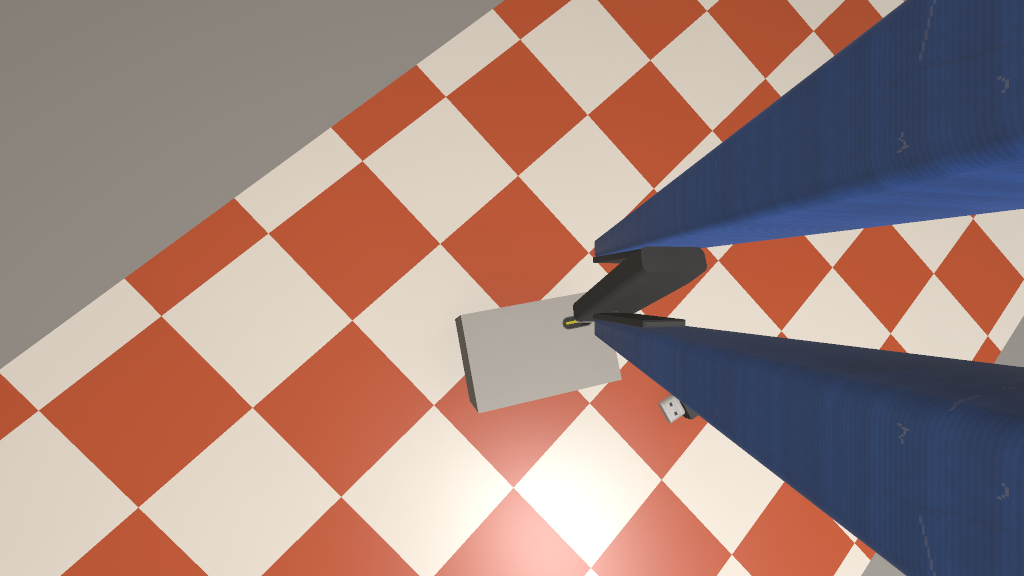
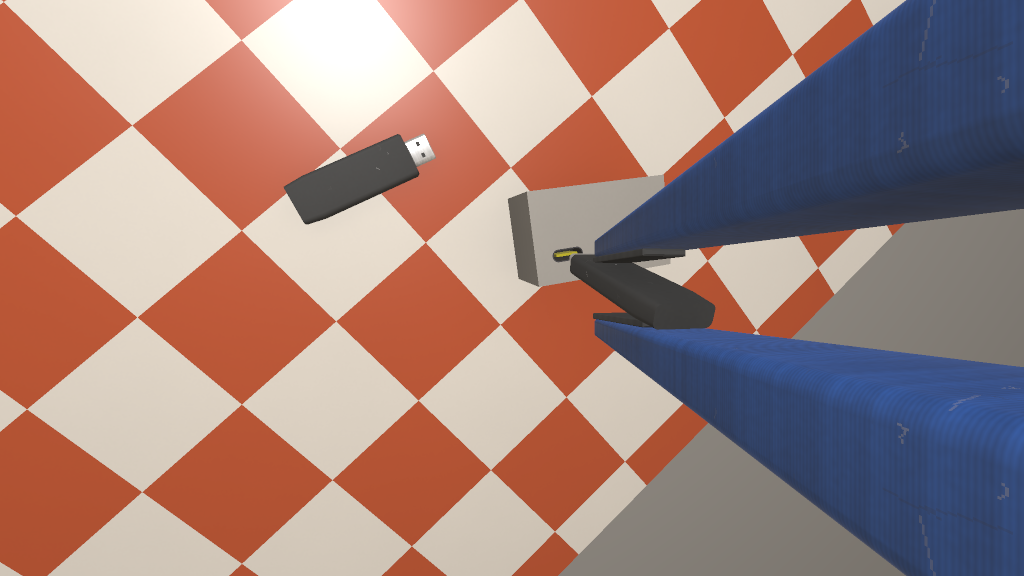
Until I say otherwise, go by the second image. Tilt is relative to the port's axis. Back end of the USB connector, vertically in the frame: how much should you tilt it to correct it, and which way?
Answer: 10.3°, up
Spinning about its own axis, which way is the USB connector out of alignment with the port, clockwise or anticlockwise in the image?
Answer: It's out clockwise.
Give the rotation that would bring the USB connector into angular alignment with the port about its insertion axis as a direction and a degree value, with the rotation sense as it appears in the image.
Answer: anticlockwise 9.6 deg
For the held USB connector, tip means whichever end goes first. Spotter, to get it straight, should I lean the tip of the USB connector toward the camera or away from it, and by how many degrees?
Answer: Away from the camera, 2.5°
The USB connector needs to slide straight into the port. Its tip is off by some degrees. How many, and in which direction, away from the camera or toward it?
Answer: 2.5 degrees, toward the camera.
